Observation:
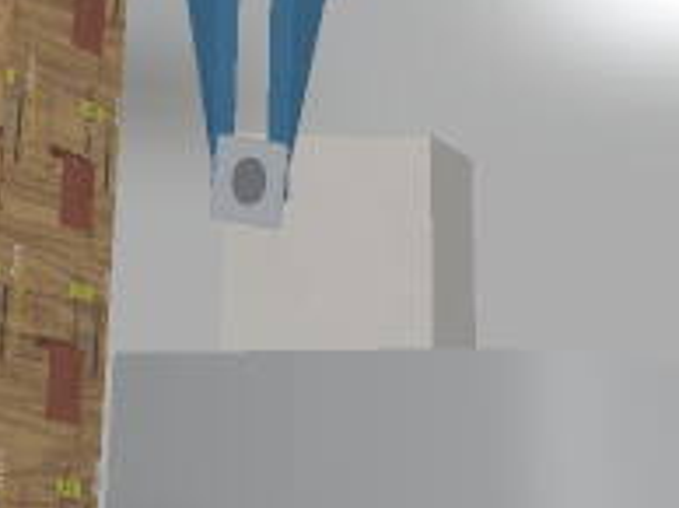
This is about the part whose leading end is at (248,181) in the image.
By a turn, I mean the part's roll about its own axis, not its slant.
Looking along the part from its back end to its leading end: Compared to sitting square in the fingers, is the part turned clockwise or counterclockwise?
counterclockwise
